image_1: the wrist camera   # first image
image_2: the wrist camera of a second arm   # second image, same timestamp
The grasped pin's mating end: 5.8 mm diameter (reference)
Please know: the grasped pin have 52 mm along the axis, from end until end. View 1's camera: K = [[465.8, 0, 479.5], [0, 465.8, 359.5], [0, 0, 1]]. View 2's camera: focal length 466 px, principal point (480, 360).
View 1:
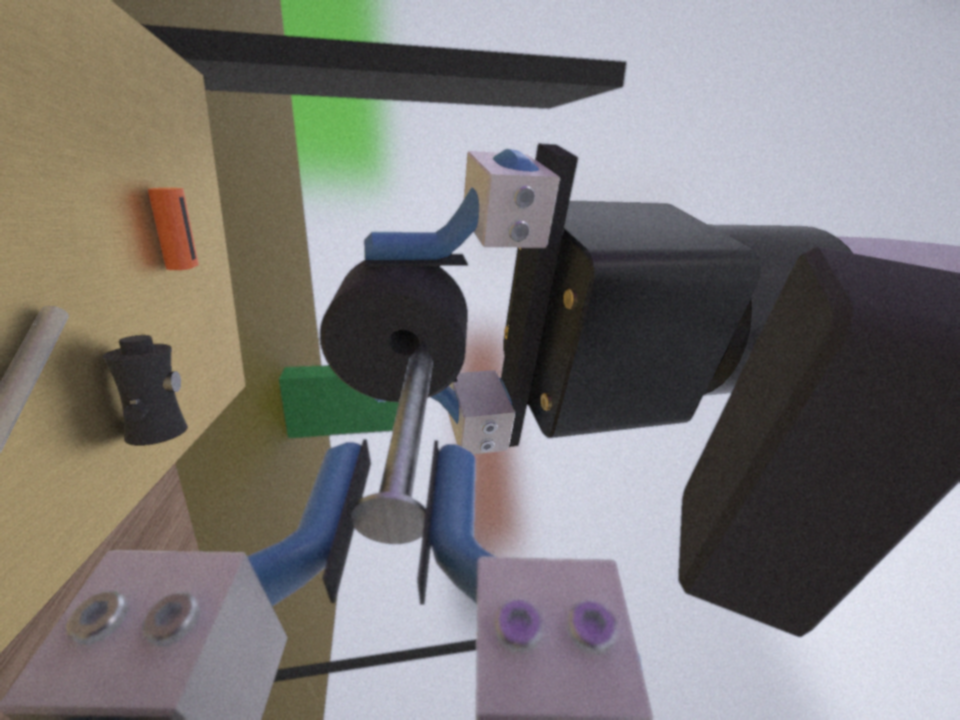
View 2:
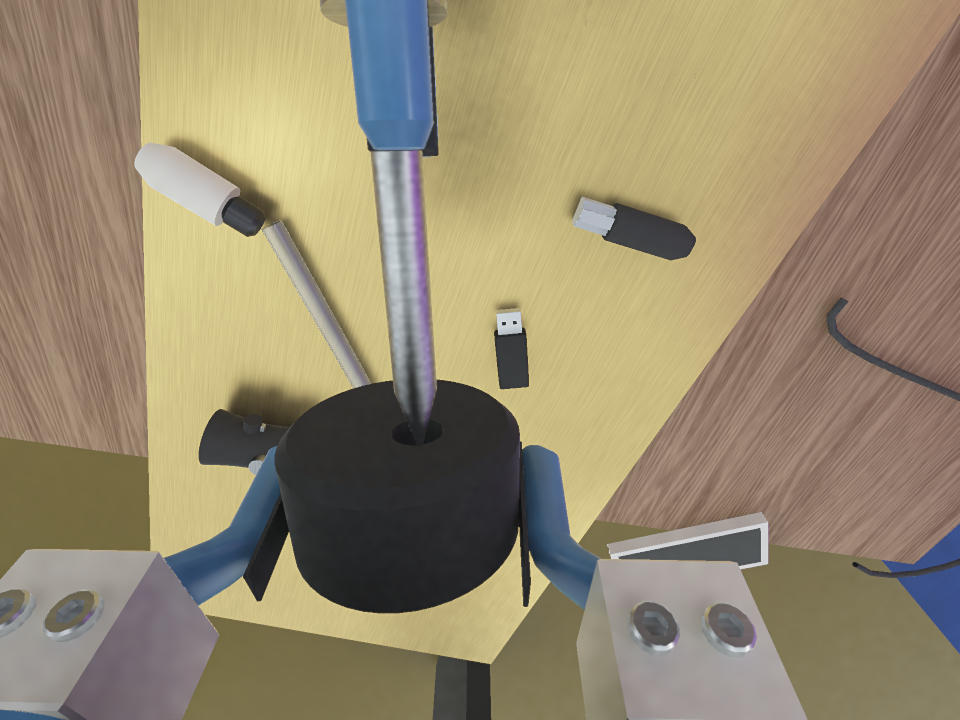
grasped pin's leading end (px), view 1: (424, 342)
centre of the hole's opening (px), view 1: (404, 342)
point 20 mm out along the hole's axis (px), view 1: (391, 393)
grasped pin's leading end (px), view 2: (420, 444)
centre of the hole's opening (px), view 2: (417, 431)
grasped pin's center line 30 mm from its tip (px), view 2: (402, 228)
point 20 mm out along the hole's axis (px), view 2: (407, 305)
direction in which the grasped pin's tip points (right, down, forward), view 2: [0.02, 0.93, 0.36]
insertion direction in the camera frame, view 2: [0.02, 0.93, 0.36]
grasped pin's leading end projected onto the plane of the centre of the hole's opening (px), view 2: (420, 449)
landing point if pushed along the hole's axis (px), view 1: (424, 340)

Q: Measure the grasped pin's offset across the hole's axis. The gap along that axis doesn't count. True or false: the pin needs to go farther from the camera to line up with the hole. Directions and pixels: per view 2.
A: True

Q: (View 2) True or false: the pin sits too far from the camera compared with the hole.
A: False

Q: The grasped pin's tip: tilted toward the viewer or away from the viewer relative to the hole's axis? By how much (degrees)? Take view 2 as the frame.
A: 0°

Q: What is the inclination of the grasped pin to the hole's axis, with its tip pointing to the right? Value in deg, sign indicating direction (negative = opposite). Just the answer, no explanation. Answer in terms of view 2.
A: 0

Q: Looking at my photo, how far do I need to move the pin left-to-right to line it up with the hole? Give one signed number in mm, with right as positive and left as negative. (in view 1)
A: -4.9 mm
